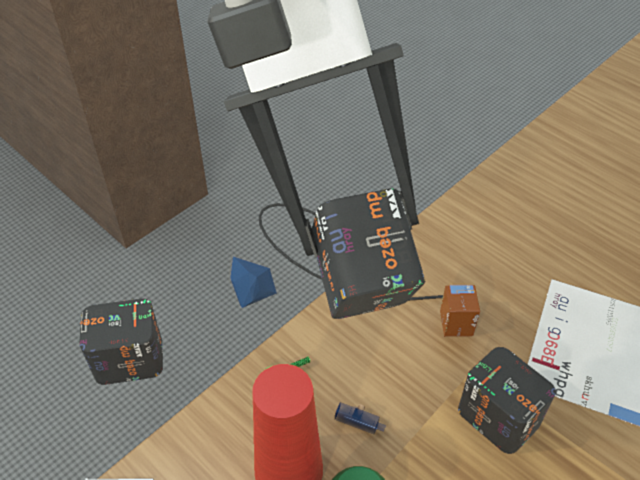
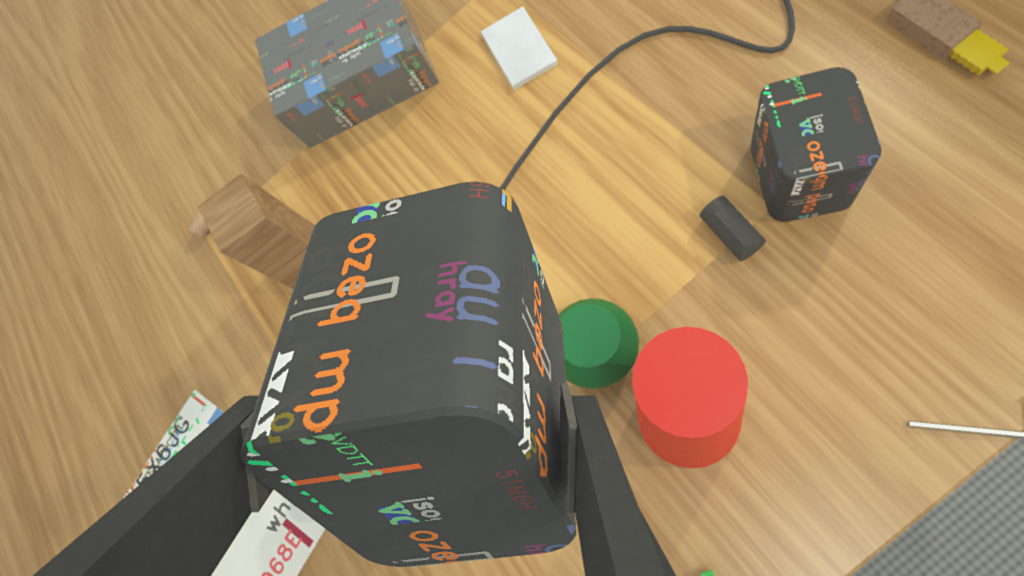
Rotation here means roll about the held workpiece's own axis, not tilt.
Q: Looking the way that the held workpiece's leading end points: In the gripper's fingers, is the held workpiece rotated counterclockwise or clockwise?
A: counterclockwise
